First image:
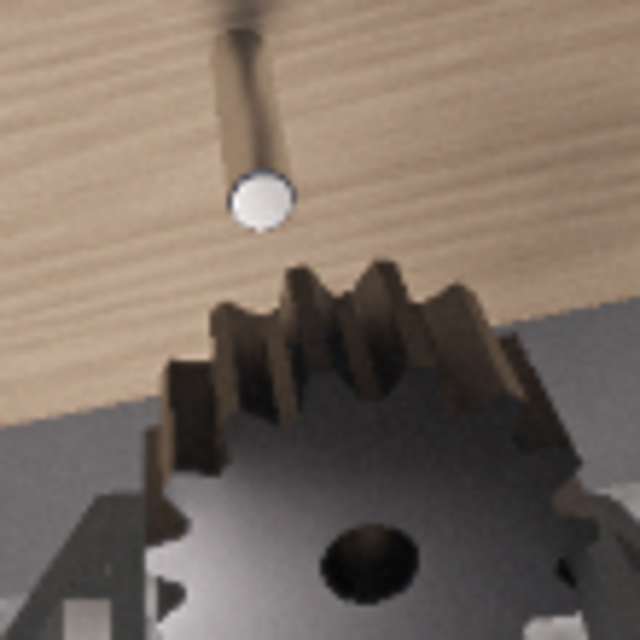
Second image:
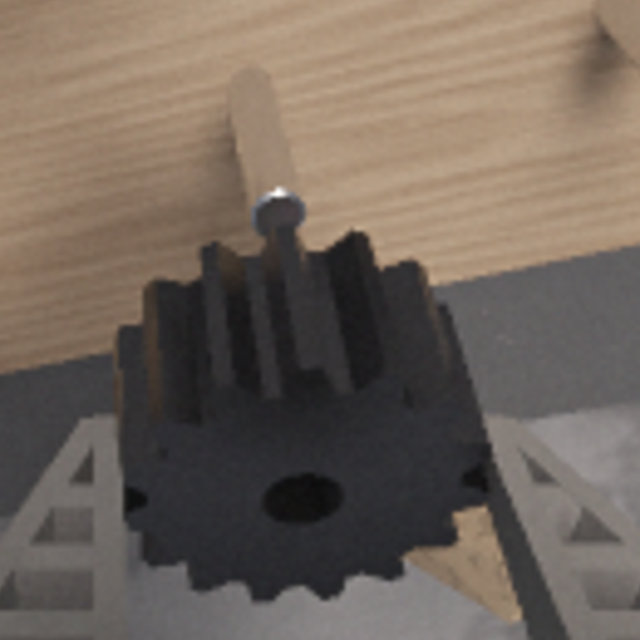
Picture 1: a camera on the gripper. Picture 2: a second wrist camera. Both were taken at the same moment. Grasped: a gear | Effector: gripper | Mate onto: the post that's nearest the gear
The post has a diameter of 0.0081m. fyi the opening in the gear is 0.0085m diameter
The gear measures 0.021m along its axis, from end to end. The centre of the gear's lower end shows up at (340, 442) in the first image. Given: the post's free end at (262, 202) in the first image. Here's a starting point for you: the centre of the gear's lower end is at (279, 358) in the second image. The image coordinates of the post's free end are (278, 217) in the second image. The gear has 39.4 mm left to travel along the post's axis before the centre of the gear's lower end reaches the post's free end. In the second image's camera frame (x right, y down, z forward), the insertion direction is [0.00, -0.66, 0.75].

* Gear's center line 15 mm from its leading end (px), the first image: (361, 527)
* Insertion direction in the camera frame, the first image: [0.00, -0.66, 0.75]
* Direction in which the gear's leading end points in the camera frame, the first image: [0.01, -0.56, 0.83]
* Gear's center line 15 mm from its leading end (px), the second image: (295, 458)
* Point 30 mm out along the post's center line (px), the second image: (306, 343)
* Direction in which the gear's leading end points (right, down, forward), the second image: [-0.01, -0.75, 0.66]
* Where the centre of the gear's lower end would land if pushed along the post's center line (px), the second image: (247, 187)
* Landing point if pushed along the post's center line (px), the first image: (300, 238)

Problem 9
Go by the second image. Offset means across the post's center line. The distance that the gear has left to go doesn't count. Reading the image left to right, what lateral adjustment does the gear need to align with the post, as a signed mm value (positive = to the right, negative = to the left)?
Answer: +3.5 mm

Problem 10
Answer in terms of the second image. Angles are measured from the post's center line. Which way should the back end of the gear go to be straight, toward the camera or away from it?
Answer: Toward the camera, by 7°.

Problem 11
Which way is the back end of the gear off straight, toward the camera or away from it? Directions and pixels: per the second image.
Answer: Away from the camera, by 7°.

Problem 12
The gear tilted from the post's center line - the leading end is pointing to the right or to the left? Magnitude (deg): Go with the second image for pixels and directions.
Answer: 1° right

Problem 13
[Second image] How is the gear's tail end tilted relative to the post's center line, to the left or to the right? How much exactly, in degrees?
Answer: 1° left

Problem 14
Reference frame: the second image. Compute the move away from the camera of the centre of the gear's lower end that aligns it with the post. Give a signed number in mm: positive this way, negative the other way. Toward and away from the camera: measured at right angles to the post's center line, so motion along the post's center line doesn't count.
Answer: 5.9

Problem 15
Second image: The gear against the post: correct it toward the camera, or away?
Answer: away

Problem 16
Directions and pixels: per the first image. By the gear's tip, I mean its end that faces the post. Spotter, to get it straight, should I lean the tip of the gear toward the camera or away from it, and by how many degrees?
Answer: Toward the camera, 7°
